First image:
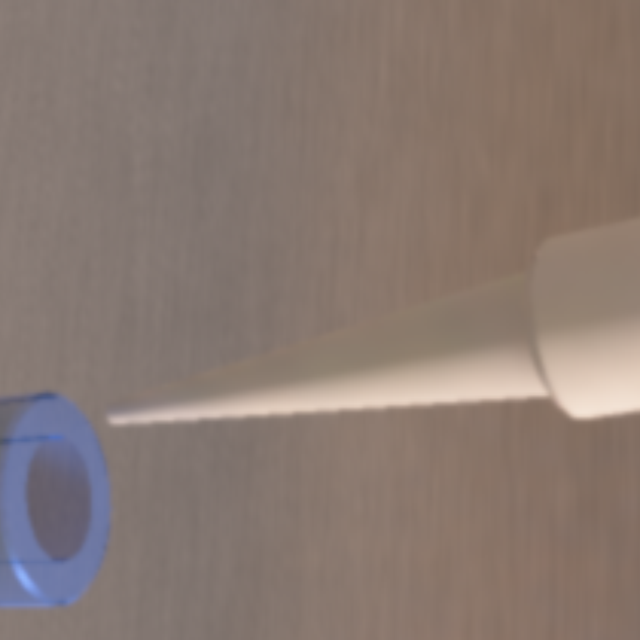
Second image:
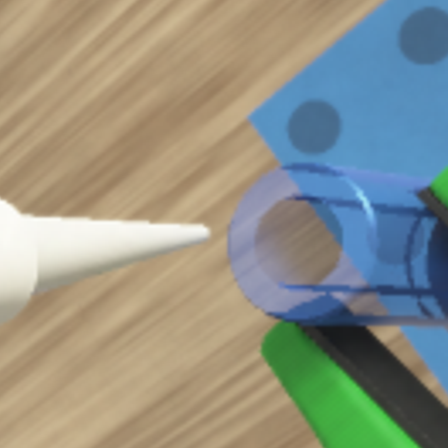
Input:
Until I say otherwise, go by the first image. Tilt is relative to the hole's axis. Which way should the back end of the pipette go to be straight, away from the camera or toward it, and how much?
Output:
Away from the camera, 5.0 degrees.

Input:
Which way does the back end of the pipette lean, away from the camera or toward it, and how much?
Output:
Toward the camera, 5.0 degrees.

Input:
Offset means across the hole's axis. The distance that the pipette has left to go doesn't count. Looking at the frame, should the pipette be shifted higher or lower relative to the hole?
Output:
Lower

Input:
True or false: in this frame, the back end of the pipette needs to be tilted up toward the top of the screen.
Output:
False

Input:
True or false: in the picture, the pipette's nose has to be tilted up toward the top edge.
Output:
True

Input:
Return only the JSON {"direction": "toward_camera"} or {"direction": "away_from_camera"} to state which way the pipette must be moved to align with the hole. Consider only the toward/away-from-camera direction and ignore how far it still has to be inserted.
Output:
{"direction": "toward_camera"}
